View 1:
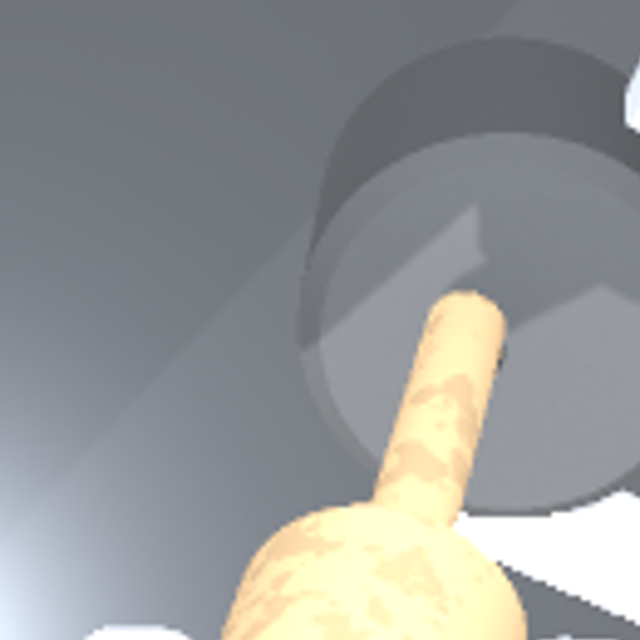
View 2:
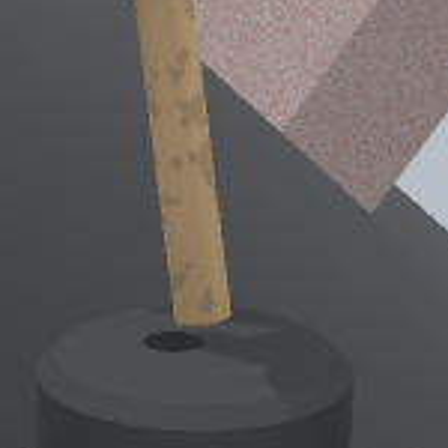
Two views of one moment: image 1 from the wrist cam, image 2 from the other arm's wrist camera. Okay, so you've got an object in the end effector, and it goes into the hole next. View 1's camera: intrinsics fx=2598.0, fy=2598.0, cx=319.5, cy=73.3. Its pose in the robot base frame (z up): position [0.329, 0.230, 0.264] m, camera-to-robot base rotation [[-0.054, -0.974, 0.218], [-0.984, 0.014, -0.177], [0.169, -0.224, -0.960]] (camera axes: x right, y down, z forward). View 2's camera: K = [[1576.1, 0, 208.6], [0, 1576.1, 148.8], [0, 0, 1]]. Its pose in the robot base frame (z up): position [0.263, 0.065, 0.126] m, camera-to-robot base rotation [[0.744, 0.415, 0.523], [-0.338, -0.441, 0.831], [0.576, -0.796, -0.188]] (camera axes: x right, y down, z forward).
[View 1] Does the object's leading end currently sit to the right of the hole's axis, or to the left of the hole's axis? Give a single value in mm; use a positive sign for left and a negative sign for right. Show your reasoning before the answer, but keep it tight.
Tip at (467, 323), hole at (463, 351)
Gap along the axis ≈ 1.8 mm
Pushed straight in, it lands at (467, 313)
Its miss has a component of 3.0 px right
Scale that way ≈ 13.8 px/mm
Offset = 3.0 / 13.8 = 0.2 mm
Answer: -0.2
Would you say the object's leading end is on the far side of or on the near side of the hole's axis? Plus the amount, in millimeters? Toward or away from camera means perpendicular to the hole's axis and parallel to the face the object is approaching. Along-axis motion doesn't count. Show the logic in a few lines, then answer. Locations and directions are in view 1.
View 1: tip at (467, 323), hole at (463, 351)
View 2: tip at (203, 321), hole at (173, 341)
Let g be the gap along the axis, d the offset away from view 1's camera, and s the offset to the right in view 1
s ≈ 0.2 mm
In view 1 it looks -2.0 mm out along the axis: 0.41 g + 0.91 d = -2.0
In view 2 it looks 2.0 mm out along the axis: 0.94 g - 0.12 d - 0.32 s = 2.0
Solving: g = 1.8 mm, d = -3.0 mm
Answer: Near side, 3.0 mm
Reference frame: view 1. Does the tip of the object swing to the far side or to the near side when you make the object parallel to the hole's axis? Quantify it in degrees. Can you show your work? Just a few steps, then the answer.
If it were straight, the object would be seen about 24° from end-on
It's seen about 30° from end-on
Its rear end leans 30 - 24 = 6° to the far side, so its tip points to the near side
Answer: Far side, 6°
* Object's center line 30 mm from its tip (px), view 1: (400, 560)
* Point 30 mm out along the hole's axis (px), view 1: (454, 553)
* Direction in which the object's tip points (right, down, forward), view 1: [0.19, -0.40, 0.90]
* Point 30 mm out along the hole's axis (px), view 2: (176, 40)
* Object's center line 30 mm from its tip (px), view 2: (166, 19)
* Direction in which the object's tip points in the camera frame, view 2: [0.12, 0.98, 0.15]
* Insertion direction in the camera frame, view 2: [-0.01, 0.97, 0.22]
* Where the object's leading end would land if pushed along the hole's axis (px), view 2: (203, 338)
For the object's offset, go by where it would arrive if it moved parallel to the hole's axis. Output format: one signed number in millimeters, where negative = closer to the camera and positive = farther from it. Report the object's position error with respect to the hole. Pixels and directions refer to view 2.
0.9
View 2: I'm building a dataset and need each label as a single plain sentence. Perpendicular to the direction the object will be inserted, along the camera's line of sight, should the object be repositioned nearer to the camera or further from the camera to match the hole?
It should be repositioned nearer to the camera.
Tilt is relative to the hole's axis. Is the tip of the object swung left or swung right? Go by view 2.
It's swung right.
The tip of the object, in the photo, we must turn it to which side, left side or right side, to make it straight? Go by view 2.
left
